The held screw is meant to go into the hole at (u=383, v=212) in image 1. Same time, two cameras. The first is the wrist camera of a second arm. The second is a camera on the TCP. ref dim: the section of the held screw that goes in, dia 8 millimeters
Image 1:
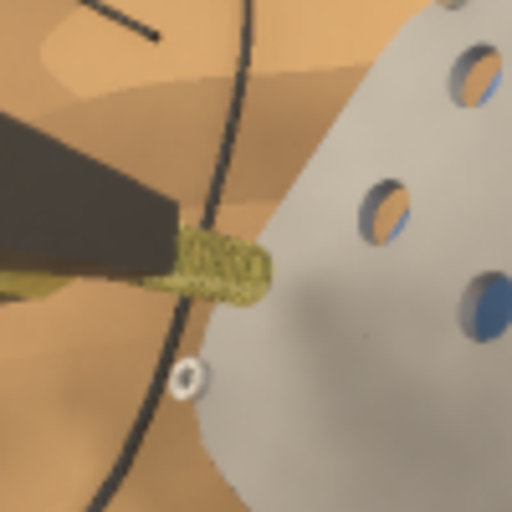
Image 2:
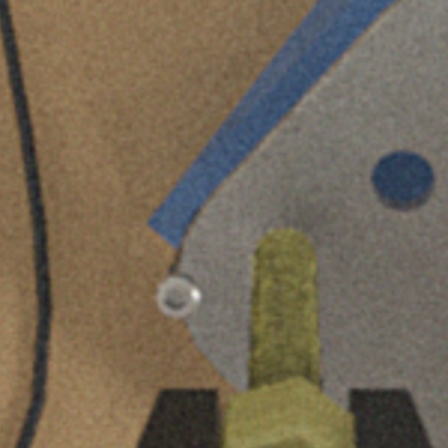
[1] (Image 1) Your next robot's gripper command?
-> Tilt the held screw's back end 4° toward the top of the picture and 8° further from the camera, pivoting on its leading end. Shift the held screw 13.0 mm toward the top of the picture and 10.1 mm nearer to the camera. Then slide it straight in.
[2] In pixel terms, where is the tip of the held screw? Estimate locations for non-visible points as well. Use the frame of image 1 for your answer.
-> [249, 275]
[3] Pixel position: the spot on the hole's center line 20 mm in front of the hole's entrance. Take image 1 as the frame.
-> [262, 159]
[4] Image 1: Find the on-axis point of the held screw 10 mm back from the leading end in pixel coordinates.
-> [191, 262]
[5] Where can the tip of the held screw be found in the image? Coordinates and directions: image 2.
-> [284, 254]
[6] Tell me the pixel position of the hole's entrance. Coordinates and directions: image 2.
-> [403, 181]
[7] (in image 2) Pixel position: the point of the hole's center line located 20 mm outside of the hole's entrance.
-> [406, 256]
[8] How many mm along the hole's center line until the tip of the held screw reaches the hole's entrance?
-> 6.6 mm
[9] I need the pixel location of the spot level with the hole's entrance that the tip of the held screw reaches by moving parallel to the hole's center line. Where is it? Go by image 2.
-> [289, 229]
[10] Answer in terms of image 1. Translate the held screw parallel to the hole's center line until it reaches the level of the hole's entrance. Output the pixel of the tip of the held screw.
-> [288, 289]
